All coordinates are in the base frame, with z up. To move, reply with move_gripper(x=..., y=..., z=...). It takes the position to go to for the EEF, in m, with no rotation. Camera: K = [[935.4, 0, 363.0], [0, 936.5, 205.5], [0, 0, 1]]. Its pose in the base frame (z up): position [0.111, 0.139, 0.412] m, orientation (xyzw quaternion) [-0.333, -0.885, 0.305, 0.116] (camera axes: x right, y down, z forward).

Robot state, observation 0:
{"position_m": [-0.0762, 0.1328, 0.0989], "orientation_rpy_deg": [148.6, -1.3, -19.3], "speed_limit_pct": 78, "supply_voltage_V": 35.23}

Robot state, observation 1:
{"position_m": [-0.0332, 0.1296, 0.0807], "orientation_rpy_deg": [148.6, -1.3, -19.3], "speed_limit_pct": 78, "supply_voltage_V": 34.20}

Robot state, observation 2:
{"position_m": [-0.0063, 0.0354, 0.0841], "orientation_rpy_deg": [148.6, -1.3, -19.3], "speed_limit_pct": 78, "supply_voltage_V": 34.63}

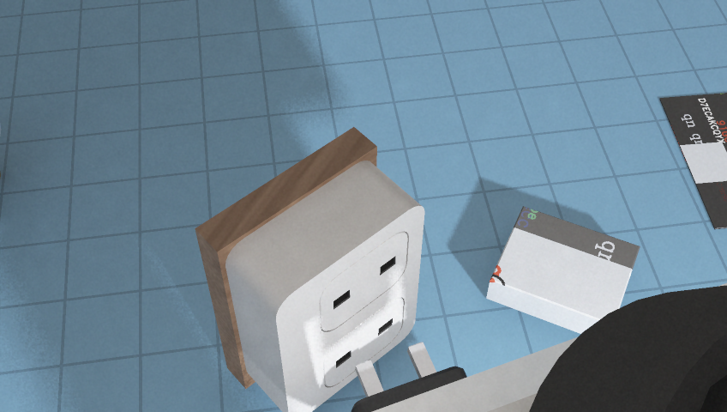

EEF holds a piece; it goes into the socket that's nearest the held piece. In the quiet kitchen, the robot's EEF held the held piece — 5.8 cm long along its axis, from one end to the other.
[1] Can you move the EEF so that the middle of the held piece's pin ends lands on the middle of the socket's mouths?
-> move_gripper(x=-0.0036, y=0.0243, z=0.0818)
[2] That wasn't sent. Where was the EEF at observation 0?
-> [-0.0762, 0.1328, 0.0989]
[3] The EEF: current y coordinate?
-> 0.0354 m
